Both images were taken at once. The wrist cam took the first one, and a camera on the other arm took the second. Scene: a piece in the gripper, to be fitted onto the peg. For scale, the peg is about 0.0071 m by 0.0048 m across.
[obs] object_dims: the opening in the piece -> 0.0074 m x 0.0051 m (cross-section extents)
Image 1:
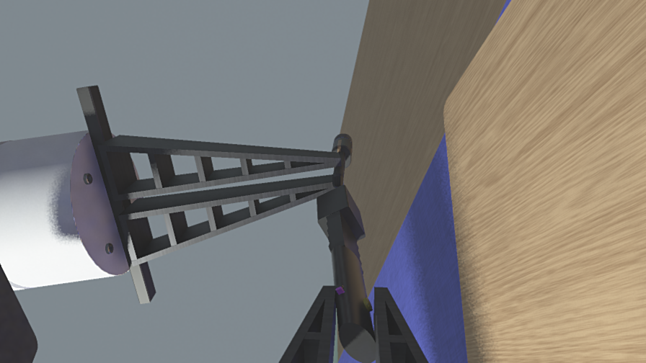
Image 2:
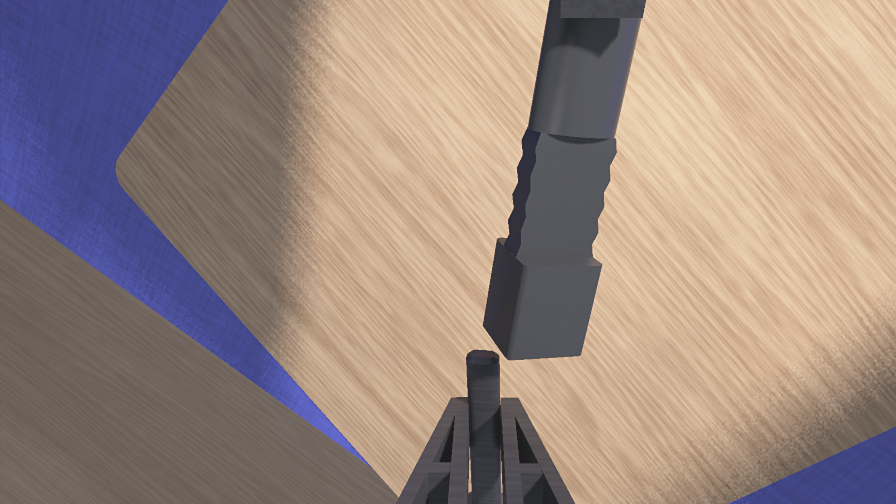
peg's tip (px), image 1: (337, 181)
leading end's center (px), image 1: (338, 205)
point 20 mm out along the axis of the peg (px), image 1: (335, 195)
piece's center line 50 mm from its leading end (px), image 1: (348, 275)
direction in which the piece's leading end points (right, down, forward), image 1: [-0.04, -0.44, 0.90]
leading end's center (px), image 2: (530, 340)
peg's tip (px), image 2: (482, 353)
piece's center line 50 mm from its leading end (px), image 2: (579, 94)
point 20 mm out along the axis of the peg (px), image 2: (480, 270)
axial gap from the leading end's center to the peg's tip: 4 mm
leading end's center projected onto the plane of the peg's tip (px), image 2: (530, 355)
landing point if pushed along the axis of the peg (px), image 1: (338, 202)
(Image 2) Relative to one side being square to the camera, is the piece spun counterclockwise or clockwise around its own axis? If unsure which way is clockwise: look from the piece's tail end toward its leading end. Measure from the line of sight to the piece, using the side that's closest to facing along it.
counterclockwise
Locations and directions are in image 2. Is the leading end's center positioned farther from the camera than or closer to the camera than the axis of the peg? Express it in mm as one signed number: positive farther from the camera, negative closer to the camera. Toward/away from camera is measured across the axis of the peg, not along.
0
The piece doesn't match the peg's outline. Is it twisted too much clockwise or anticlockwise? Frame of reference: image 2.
anticlockwise
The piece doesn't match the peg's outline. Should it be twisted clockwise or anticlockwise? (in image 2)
clockwise
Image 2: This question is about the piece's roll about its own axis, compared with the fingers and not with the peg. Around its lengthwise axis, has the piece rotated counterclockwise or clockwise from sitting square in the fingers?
counterclockwise
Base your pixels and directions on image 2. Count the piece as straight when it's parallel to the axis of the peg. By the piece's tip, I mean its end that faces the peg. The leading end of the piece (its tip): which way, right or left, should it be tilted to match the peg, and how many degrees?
Right, 9°
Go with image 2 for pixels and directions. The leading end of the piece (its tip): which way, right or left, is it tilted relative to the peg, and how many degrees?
Left, 9°
